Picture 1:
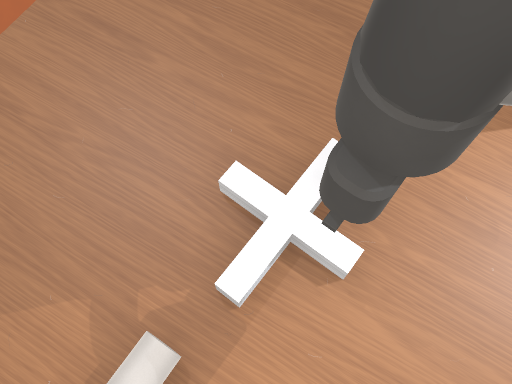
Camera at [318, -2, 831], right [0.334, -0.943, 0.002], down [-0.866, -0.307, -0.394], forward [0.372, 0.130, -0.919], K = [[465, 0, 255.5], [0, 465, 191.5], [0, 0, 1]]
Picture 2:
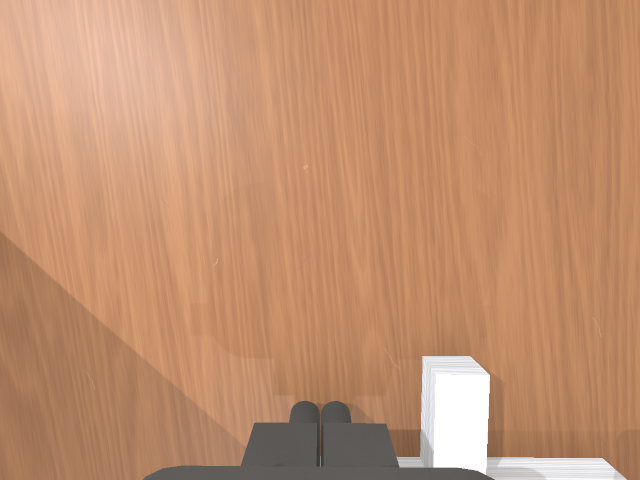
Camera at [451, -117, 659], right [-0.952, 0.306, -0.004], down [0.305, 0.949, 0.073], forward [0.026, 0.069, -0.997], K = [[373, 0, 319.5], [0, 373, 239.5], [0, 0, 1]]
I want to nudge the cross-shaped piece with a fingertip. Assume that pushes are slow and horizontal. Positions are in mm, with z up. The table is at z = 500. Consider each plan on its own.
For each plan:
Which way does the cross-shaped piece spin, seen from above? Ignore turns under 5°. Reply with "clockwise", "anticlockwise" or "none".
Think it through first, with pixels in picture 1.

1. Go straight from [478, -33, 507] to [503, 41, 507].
Center of mass: [288, 218]
Path: [363, 188] to [280, 134]
Looking along the push, its line passes 55 mm right of the center of mass.
Pushing on the right turns it counterclockwise.
Answer: anticlockwise

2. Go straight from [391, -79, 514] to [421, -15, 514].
Center of mass: [288, 218]
Path: [401, 319] to [320, 247]
Looking along the push, its line passes 1 mm left of the center of mass.
That leaves almost no lever to turn it.
Answer: none

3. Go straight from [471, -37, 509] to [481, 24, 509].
Center of mass: [288, 218]
Path: [366, 198] to [293, 162]
Looking along the push, its line passes 43 mm right of the center of mass.
Pushing on the right turns it counterclockwise.
Answer: anticlockwise

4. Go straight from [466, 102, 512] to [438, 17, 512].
Center of mass: [288, 218]
Path: [191, 147] to [284, 213]
Looking along the push, its line passes 1 mm left of the center of mass.
That leaves almost no lever to turn it.
Answer: none

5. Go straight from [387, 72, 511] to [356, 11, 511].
Center of mass: [288, 218]
Path: [189, 252] to [255, 324]
Looking along the push, its line passes 69 mm right of the center of mass.
Pushing on the right turns it counterclockwise.
Answer: anticlockwise

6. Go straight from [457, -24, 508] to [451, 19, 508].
Center of mass: [288, 218]
Path: [345, 209] to [287, 198]
Looking along the push, its line passes 16 mm right of the center of mass.
Pushing on the right turns it counterclockwise.
Answer: anticlockwise

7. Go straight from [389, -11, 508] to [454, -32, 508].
Center of mass: [288, 218]
Path: [300, 290] to [354, 216]
Looking along the push, its line passes 38 mm right of the center of mass.
Pushing on the right turns it counterclockwise.
Answer: anticlockwise
